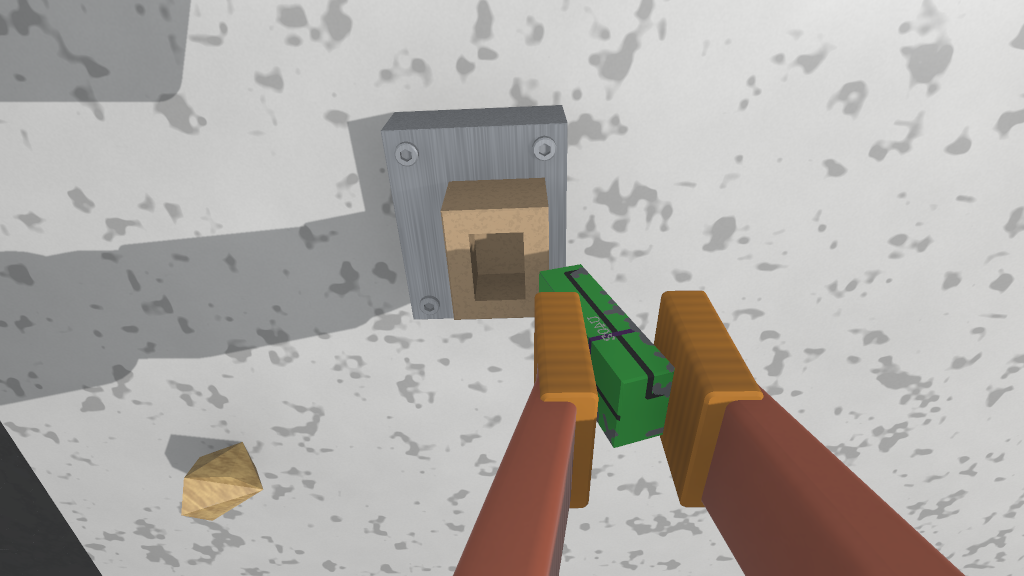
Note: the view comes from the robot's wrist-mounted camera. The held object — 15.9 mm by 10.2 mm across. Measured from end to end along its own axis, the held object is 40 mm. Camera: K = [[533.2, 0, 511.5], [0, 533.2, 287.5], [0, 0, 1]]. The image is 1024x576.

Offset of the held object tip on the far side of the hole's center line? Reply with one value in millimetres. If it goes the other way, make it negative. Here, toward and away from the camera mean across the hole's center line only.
7.4
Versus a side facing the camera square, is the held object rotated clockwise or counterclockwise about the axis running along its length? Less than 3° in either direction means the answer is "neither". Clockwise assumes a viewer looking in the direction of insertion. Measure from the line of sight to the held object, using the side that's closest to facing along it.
clockwise
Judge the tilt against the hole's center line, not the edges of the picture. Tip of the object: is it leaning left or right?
Left.
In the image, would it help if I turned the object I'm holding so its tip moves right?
Yes
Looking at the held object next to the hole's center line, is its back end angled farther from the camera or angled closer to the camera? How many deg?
0°
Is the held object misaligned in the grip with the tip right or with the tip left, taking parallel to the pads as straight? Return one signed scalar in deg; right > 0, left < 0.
-18
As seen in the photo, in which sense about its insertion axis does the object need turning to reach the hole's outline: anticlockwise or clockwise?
anticlockwise
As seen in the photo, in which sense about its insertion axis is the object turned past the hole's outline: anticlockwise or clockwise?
clockwise
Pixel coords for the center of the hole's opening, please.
(498, 268)
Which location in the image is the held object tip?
(558, 296)
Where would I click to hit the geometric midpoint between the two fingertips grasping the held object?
(614, 345)
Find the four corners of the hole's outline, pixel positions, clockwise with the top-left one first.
(468, 234), (523, 232), (525, 299), (474, 301)
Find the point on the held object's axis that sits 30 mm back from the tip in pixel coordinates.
(618, 376)
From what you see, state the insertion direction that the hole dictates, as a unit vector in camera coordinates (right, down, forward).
[0.00, -0.54, 0.84]
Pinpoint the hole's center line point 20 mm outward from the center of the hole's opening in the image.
(495, 318)
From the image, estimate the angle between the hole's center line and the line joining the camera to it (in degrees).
30°
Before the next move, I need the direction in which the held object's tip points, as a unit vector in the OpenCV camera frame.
[-0.31, -0.49, 0.81]
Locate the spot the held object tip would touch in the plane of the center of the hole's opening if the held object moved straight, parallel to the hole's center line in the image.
(558, 292)
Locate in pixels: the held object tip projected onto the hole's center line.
(497, 271)
